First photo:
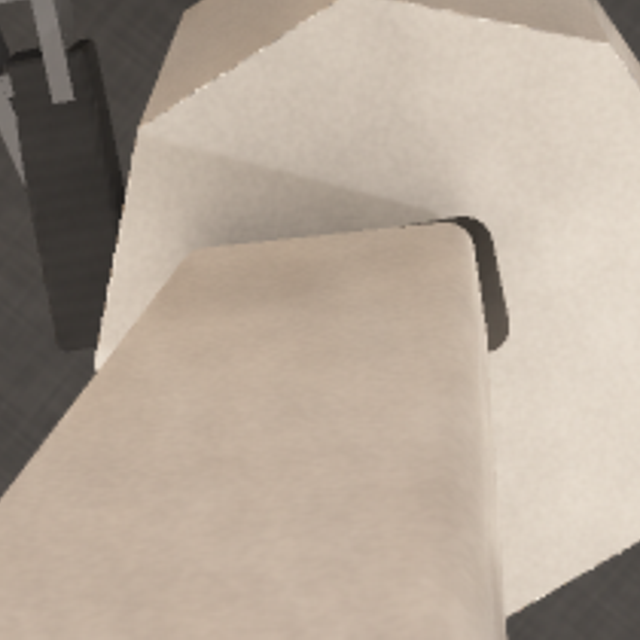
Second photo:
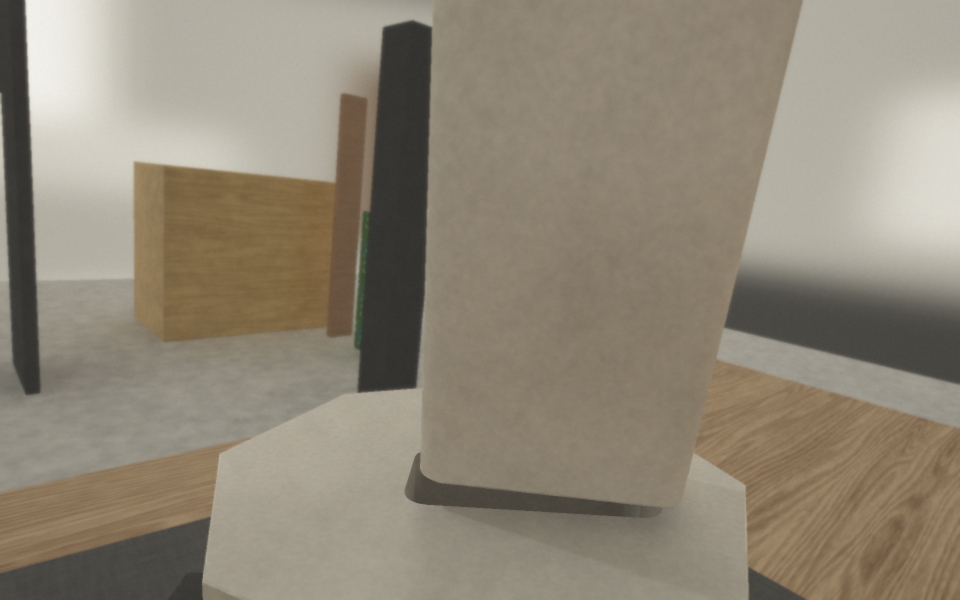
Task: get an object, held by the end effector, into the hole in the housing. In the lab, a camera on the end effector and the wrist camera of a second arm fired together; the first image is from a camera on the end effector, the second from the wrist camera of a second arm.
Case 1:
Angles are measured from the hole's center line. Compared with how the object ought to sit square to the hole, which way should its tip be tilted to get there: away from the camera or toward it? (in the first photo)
Toward it
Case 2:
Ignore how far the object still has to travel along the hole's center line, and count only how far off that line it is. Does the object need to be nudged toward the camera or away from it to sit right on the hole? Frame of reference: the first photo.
Away from it
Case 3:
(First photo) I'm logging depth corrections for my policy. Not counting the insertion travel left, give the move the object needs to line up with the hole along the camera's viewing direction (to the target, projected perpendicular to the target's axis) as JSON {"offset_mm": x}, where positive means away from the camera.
{"offset_mm": 1.5}
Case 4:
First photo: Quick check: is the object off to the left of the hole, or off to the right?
It's off to the left.
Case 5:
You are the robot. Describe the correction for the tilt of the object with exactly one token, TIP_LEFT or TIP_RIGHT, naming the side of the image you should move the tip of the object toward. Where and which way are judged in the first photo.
TIP_LEFT
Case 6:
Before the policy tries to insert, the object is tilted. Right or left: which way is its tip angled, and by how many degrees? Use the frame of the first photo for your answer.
Right, 3.4 degrees
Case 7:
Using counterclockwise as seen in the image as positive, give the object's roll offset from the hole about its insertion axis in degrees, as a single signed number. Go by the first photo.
-3.0
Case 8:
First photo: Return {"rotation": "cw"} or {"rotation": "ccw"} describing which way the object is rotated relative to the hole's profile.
{"rotation": "cw"}
